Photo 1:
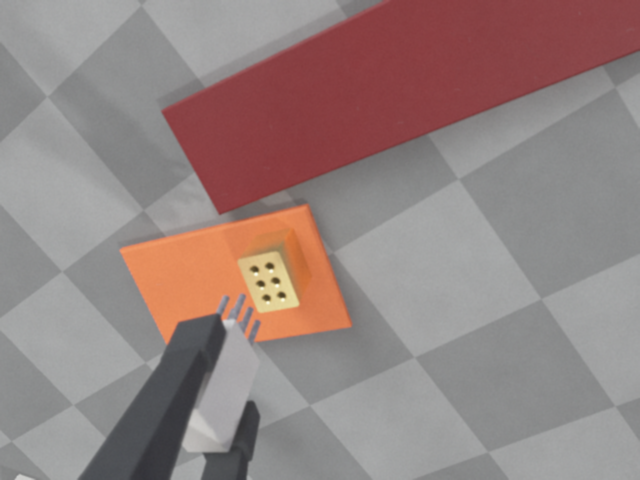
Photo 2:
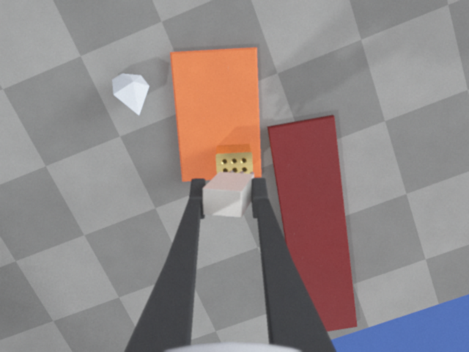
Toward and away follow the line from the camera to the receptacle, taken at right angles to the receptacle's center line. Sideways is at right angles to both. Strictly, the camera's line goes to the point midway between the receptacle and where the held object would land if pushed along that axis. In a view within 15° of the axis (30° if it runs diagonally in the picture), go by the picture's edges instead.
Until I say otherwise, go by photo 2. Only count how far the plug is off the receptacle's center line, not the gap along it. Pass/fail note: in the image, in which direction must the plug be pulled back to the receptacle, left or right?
Left

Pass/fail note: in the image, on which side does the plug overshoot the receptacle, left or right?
Right

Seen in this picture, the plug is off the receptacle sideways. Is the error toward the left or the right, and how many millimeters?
Toward the right, 3.2 mm

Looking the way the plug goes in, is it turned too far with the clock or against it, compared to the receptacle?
With it

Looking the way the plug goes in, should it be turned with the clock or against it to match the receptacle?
Against it

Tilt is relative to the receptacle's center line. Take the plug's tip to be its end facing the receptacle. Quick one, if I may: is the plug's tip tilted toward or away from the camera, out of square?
Away

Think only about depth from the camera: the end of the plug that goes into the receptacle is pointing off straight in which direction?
Away from the camera

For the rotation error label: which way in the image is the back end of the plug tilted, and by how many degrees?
Left, 14°

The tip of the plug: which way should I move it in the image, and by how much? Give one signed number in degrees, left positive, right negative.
14°
